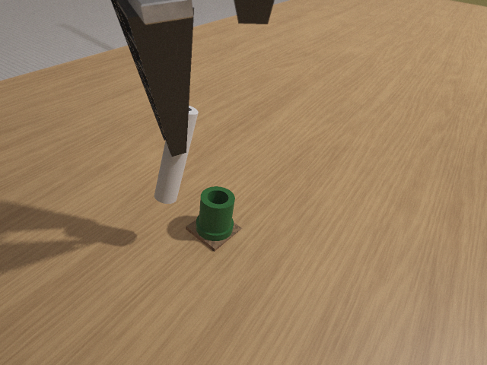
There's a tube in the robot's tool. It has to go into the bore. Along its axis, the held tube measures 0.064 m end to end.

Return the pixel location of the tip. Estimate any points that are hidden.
(165, 197)

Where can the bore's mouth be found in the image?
(217, 197)

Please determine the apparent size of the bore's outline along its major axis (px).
21

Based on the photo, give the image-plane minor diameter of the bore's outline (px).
14

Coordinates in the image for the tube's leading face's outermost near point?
(164, 203)

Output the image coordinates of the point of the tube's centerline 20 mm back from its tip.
(171, 172)

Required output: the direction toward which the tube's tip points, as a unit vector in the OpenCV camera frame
[-0.30, 0.83, 0.47]

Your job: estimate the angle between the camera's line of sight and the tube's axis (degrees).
56

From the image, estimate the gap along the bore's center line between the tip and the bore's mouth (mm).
6

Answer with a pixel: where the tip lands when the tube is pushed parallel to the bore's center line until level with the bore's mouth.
(165, 203)

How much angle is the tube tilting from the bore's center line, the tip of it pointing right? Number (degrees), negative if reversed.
-10

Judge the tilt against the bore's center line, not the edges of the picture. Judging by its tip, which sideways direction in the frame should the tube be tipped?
Right

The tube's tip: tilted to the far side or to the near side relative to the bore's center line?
near side

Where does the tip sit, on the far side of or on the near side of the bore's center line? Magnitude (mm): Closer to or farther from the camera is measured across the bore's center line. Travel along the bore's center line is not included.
10 mm to the near side

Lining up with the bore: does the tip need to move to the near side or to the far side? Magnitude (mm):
10 mm to the far side
